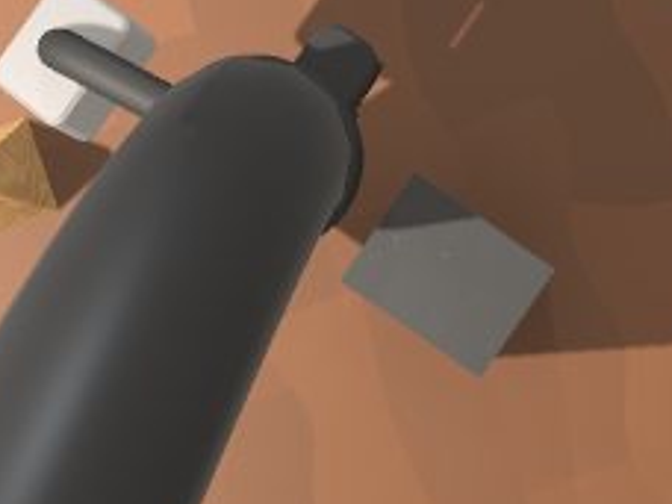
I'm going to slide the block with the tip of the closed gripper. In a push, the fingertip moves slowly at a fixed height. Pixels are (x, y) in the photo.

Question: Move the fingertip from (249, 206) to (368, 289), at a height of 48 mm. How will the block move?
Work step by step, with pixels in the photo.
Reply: In the photo, it goes mostly right.
The center of mass is at (446, 270).
The push's line passes below the center of mass.
Pushing right, below the center of mass, turns it counterclockwise.
Answer: It slides, and turns counterclockwise by about 10° (seen from above).
